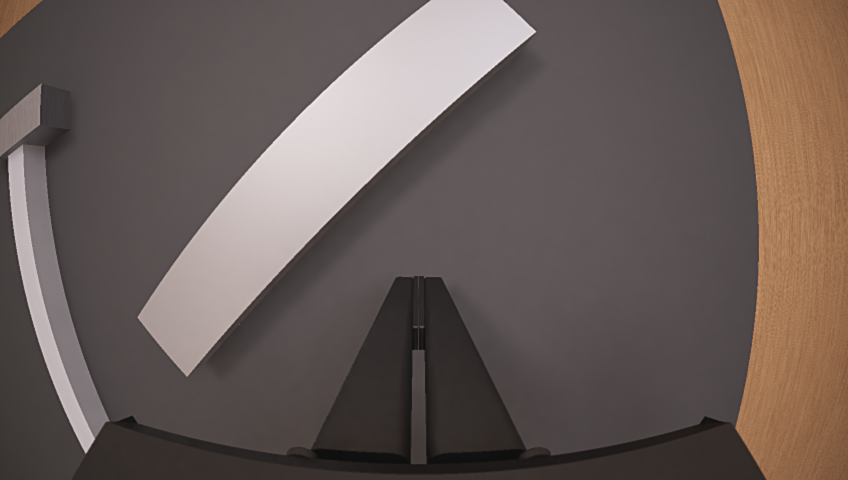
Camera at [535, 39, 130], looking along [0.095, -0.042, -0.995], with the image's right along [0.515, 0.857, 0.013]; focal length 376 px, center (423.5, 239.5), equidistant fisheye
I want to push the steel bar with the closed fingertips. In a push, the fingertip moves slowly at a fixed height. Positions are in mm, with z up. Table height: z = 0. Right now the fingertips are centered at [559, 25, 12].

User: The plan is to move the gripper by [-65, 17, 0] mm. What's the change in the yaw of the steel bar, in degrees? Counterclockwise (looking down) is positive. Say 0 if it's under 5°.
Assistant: 19
